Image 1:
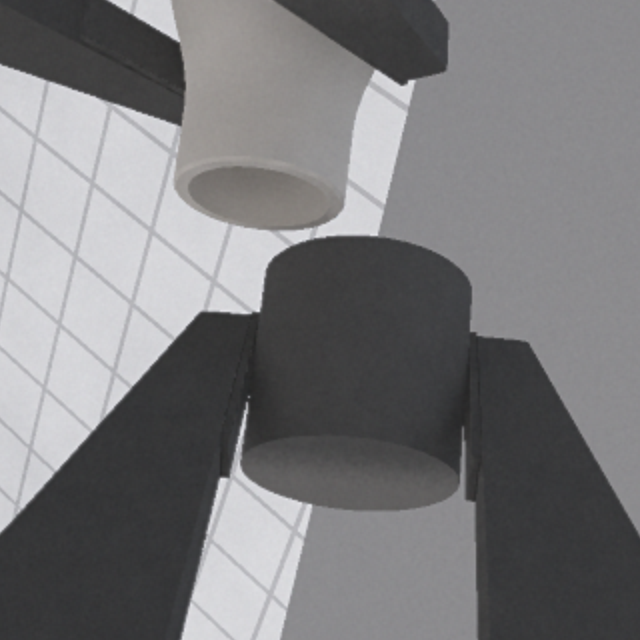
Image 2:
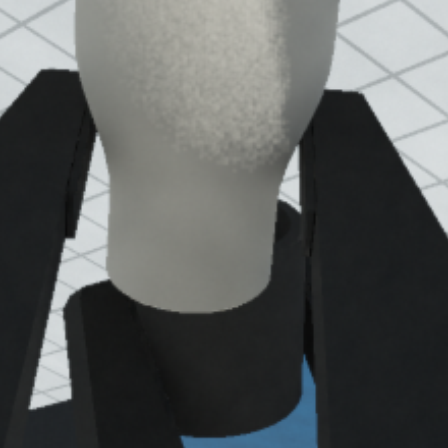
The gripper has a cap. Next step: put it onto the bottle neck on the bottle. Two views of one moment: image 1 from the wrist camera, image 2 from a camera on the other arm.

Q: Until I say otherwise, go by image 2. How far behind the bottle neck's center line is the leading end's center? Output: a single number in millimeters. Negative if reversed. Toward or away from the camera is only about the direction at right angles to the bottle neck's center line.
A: 20
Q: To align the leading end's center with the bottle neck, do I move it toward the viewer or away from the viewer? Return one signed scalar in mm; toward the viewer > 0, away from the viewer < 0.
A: 20
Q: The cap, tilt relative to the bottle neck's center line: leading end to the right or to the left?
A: left
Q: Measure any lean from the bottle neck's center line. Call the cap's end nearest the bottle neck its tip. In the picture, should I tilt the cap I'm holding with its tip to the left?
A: No
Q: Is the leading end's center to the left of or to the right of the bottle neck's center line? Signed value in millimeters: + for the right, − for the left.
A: 2
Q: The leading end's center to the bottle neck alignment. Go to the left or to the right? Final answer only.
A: left
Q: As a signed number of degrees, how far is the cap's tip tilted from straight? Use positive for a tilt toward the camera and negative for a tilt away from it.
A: -4°
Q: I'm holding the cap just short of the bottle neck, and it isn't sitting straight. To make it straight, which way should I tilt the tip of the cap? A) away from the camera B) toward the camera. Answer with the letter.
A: B
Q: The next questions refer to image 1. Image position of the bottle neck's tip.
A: [258, 197]
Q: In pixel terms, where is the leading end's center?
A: [368, 284]
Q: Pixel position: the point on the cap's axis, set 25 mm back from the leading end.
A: [349, 473]
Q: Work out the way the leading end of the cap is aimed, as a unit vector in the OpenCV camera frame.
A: [0.08, -0.91, 0.42]
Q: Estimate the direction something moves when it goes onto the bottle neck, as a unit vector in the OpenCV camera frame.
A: [0.10, -0.94, 0.32]
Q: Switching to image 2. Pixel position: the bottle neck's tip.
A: [188, 270]
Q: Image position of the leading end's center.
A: [210, 221]
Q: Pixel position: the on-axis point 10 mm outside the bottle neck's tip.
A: [183, 340]
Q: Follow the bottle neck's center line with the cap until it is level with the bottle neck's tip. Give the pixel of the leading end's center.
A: [212, 197]
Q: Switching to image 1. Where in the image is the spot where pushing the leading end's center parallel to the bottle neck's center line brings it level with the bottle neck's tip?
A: [371, 256]
